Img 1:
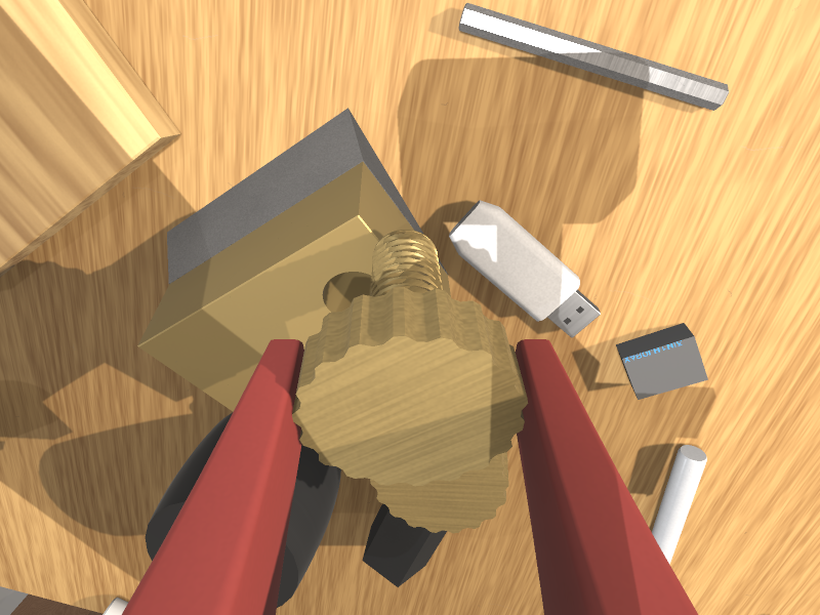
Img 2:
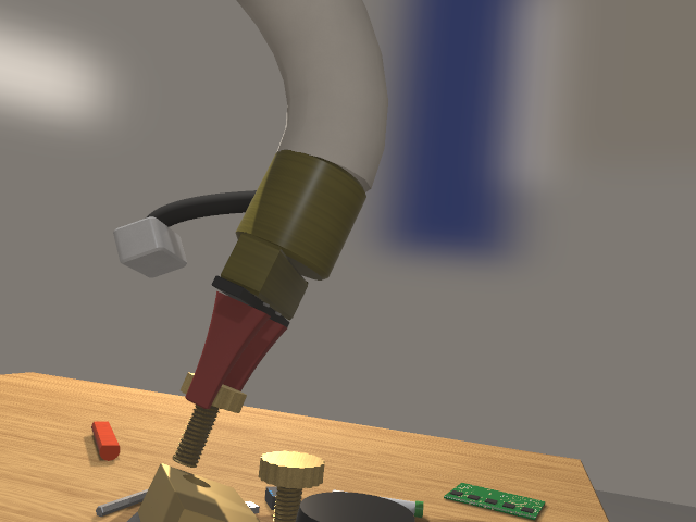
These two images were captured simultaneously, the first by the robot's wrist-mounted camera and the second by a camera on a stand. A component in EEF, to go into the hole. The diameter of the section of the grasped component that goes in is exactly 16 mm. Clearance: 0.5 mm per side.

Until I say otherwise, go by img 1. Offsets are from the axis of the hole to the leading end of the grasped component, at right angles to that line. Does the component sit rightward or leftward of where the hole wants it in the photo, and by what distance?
Rightward, 12.4 mm
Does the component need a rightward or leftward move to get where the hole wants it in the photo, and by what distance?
Leftward, 12.4 mm
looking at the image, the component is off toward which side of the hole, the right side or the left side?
the right side
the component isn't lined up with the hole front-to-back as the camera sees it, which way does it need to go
back, away from the camera
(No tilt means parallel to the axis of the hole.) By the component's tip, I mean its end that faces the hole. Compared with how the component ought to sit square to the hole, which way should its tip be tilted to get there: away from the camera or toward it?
Toward it
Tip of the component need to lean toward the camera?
Yes
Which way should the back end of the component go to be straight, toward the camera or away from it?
Away from the camera, by 2.0°.
